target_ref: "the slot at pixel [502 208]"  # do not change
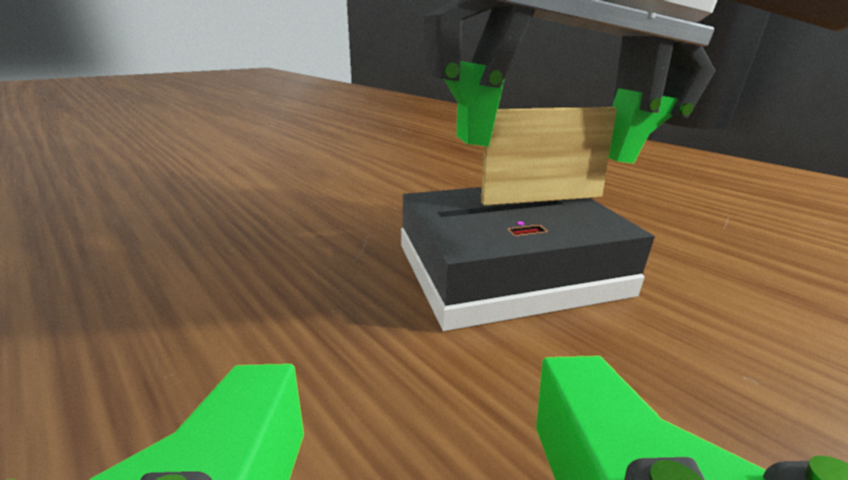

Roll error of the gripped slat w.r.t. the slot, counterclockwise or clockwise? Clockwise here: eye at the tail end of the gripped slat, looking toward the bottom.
clockwise

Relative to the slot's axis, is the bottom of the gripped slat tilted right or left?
right

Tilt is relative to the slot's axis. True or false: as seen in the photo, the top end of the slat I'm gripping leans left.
True

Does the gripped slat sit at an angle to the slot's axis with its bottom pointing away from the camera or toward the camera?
toward

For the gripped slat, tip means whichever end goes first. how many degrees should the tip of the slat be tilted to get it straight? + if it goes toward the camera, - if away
-5.4°

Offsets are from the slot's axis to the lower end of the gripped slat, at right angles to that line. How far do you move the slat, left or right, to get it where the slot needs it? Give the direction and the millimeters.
15 mm left

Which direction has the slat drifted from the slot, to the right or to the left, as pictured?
It has drifted to the right.

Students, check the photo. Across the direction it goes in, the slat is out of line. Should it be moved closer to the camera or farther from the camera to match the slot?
Closer

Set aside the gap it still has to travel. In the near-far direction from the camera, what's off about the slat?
It's too far from the camera.

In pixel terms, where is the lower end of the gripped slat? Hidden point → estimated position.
(542,199)

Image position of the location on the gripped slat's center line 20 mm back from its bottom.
(548,151)

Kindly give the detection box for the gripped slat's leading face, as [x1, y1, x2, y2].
[481, 194, 602, 205]

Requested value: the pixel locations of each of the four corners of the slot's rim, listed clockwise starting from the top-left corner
(436,212), (558,199), (564,204), (440,217)

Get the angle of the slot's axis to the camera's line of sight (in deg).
66.9

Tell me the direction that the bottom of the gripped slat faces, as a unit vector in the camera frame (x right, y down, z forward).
[0.00, 0.93, 0.37]

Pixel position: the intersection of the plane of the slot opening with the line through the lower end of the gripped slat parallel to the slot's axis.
(542,204)

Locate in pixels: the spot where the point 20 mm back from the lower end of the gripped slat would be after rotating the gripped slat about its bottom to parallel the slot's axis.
(551,152)

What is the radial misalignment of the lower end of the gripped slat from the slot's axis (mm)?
18

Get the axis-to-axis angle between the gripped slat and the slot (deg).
6.0
